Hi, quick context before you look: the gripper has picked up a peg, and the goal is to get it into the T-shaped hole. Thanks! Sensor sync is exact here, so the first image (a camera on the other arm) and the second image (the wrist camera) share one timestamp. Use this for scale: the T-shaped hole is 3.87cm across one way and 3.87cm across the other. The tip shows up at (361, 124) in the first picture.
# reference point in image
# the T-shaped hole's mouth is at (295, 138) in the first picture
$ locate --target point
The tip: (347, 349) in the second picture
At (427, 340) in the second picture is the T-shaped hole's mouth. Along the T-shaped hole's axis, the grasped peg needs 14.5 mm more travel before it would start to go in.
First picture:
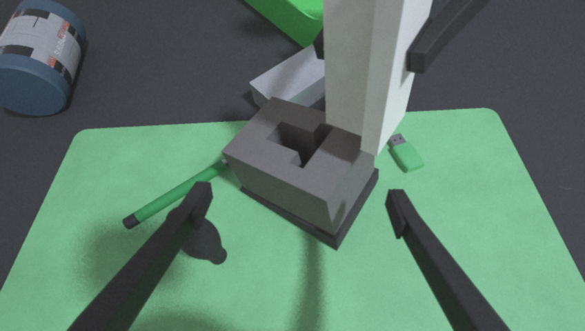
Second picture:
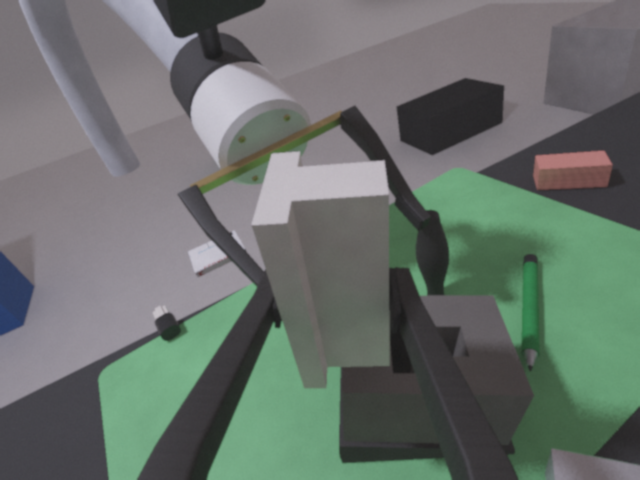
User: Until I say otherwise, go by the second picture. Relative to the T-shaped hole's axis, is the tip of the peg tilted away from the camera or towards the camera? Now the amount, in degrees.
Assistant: Away, 5°

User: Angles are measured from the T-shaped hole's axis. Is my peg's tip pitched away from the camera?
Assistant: Yes.

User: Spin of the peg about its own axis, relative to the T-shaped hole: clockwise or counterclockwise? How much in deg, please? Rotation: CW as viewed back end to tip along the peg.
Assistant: 0°

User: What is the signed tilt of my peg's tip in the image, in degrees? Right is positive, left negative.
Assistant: 3°

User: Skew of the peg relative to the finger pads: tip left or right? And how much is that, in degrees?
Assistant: Right, 7°

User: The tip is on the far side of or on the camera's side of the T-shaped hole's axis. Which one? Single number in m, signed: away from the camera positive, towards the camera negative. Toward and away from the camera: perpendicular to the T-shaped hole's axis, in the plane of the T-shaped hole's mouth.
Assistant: -0.022

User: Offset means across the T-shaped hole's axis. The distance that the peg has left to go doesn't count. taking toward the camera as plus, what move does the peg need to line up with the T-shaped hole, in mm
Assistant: -22 mm

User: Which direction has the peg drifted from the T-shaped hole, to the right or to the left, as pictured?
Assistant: It has drifted to the left.

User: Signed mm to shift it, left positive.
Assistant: -38 mm
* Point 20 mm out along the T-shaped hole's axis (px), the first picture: (288, 116)
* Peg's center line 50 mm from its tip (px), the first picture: (368, 44)
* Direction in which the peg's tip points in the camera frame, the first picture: [0.11, 0.63, 0.77]
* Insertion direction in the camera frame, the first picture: [0.21, 0.60, 0.77]
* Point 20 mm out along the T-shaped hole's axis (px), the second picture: (431, 315)
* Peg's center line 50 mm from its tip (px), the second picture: (337, 278)
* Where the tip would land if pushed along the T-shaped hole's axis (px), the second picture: (347, 367)
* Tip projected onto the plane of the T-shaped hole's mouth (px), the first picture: (361, 140)

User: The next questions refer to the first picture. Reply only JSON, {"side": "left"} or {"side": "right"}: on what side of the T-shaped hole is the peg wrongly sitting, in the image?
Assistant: {"side": "right"}

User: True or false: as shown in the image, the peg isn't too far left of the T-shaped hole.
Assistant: True
